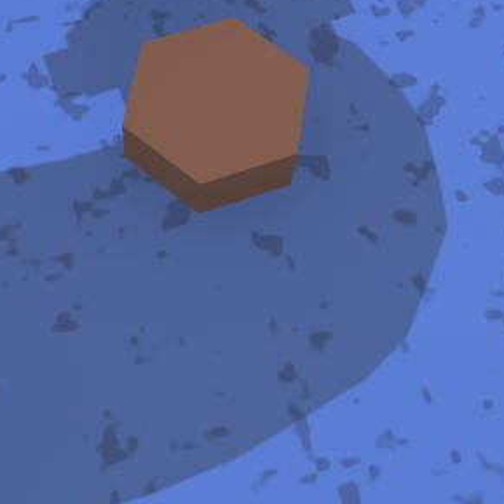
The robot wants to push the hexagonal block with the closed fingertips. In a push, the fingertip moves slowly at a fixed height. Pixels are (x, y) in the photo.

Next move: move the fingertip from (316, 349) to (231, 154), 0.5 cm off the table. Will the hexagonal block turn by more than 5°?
No
